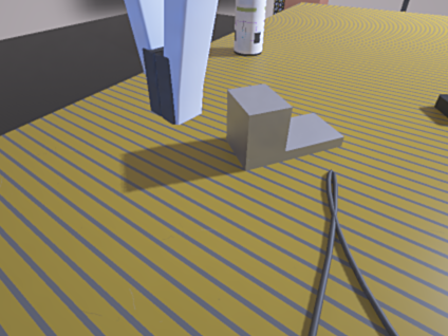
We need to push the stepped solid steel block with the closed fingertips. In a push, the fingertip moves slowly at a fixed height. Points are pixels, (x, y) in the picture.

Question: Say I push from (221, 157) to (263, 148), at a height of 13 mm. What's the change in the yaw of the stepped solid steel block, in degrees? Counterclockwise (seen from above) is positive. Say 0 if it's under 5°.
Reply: 29
